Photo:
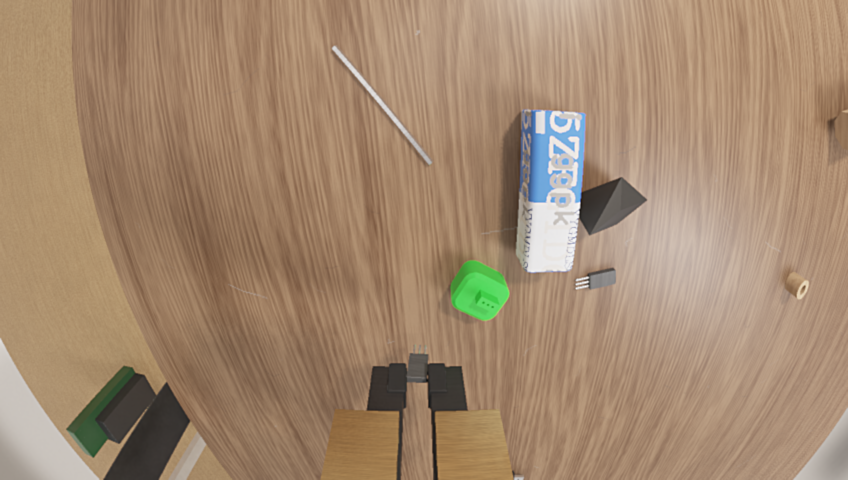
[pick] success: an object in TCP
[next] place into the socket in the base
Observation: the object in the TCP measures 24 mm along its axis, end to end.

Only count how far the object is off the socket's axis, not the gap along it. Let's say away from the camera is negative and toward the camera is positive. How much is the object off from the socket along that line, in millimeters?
-17.7 mm
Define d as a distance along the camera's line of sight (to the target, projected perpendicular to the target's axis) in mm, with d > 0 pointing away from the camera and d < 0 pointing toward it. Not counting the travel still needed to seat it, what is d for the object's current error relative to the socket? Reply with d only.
17.7
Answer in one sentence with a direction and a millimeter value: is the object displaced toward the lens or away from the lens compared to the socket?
It is displaced 17.7 mm away from the lens.
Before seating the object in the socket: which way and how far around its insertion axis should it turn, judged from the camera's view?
clockwise 27°
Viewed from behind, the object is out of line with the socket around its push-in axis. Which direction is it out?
Counterclockwise
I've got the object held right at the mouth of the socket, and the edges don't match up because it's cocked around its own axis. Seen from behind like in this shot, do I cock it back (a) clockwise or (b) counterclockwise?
a
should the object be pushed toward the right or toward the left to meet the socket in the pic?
toward the right
